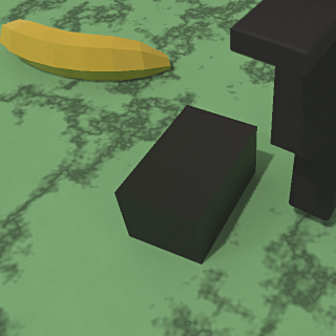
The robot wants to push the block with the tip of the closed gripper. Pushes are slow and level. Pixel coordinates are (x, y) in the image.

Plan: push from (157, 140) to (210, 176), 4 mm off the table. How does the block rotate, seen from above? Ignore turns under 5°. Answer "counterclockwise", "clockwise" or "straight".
clockwise

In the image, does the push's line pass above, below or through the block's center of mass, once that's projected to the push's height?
Above it

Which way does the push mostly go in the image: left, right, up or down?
right
